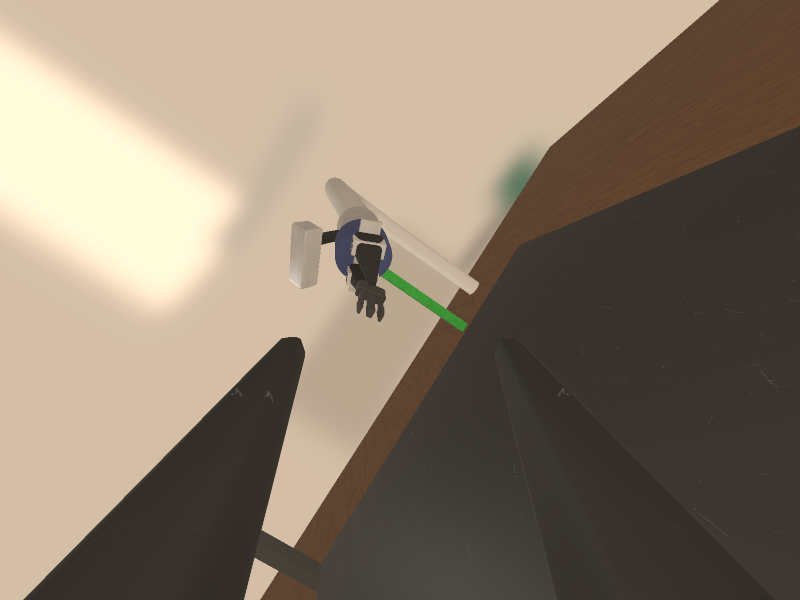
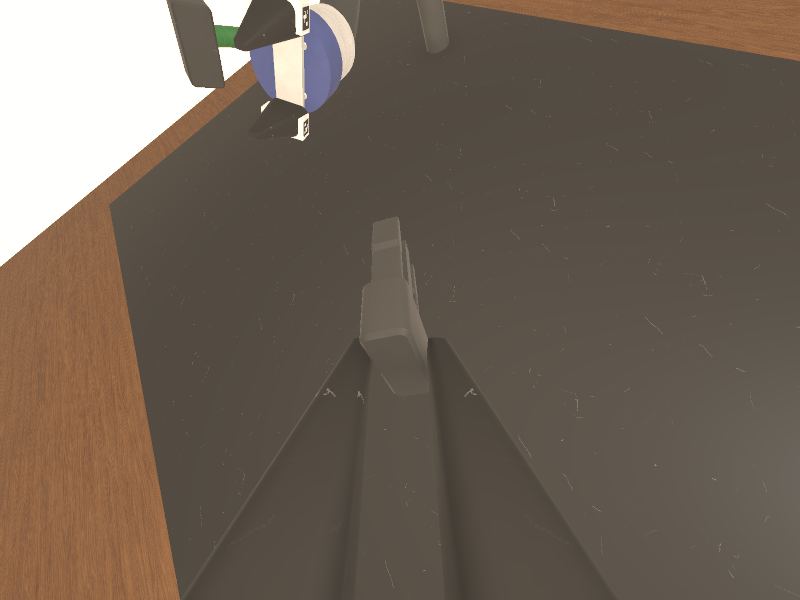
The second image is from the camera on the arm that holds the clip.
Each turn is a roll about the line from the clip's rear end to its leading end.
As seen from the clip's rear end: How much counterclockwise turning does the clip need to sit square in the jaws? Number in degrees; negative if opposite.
-15.4
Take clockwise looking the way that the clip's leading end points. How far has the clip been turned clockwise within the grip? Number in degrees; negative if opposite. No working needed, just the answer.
-15.4
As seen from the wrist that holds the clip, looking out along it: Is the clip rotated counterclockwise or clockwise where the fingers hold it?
counterclockwise
